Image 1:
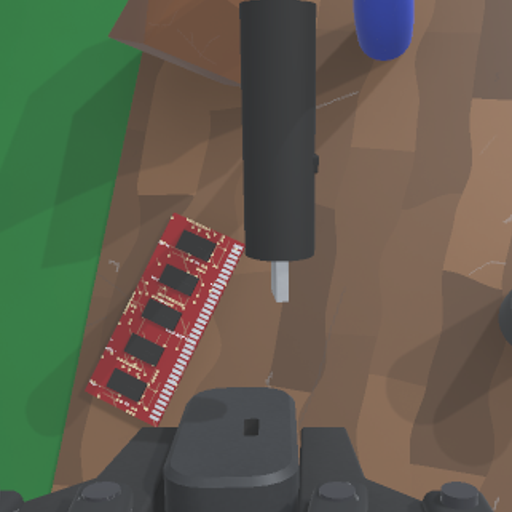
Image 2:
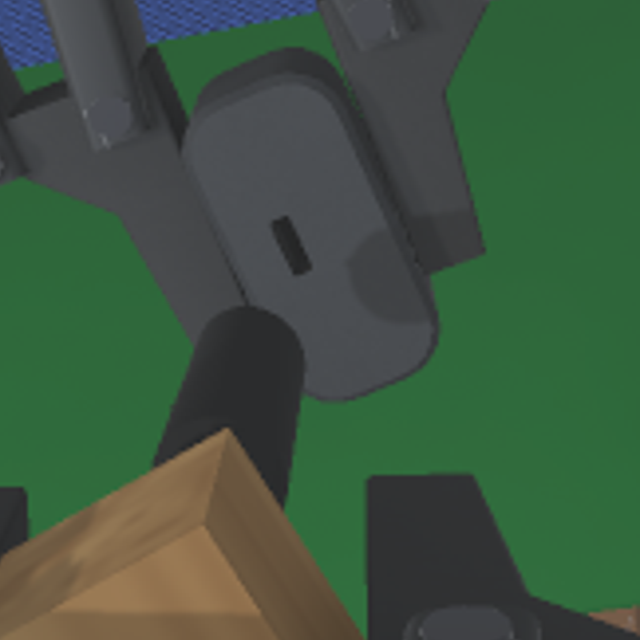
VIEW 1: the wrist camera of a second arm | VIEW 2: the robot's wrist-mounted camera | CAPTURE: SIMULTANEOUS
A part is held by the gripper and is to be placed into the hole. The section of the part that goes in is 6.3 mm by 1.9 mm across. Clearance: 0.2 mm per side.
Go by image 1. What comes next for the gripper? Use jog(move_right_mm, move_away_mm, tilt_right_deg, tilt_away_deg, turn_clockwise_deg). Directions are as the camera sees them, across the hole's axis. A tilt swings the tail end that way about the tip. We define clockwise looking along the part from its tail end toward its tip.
jog(-4.6, -2.2, 0, 4, 7)
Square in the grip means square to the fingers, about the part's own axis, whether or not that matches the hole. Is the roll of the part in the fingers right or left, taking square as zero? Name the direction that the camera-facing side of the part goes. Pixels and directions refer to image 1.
right
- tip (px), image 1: x=280, y=296
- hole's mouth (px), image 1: x=251, y=427
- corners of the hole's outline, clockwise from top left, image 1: x=244, y=418, x=259, y=418, x=258, y=435, x=242, y=435
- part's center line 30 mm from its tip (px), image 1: x=278, y=81
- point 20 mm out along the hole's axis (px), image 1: x=248, y=295
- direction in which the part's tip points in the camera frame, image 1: [-0.01, 0.95, 0.30]
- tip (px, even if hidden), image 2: x=255, y=342
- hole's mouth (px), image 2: x=291, y=246
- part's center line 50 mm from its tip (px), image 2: x=205, y=537
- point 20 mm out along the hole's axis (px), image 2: x=288, y=305
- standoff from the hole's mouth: 19.4 mm
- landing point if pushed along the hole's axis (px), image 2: x=261, y=281
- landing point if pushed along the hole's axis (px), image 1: x=281, y=420
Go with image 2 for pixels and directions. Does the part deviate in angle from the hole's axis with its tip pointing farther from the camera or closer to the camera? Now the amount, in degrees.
farther, 4°
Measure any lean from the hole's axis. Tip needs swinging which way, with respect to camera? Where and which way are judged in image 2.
Toward the camera.
